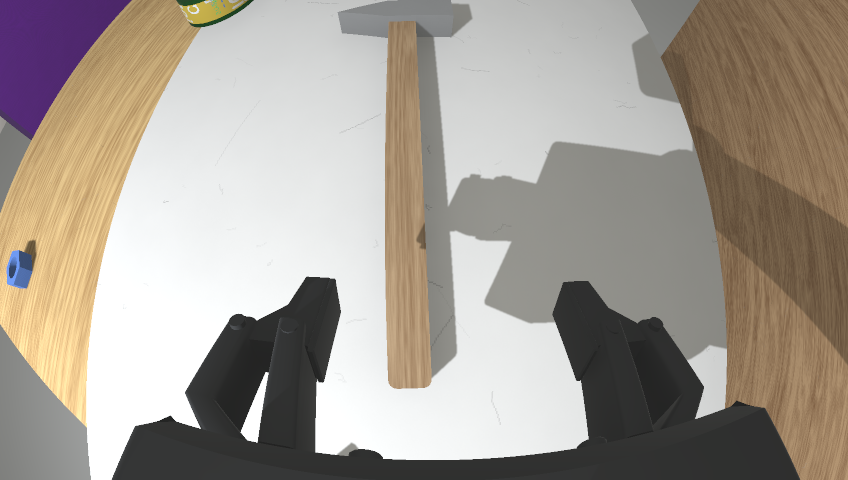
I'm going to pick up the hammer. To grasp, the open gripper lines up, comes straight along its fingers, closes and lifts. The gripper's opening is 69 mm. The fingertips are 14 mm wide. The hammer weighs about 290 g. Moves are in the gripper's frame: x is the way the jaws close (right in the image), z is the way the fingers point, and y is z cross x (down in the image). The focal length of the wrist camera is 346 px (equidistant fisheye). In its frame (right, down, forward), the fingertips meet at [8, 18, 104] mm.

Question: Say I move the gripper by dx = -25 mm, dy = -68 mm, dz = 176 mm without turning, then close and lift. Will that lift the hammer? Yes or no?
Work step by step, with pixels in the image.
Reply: Open fingertips: [353, 48] and [451, 48]
Their height above the table: 10 mm
Way in: clear.
The fingers overlap it by 19 mm from their tips.
Width at the pads: 20 mm
Once gripped, the pads press on it head-on.
Weight: about 290 g
Center of mass: [405, 34]
The pads can hold that.
Answer: Yes

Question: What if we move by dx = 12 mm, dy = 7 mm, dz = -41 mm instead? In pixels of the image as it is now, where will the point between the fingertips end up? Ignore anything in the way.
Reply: [507, 430]
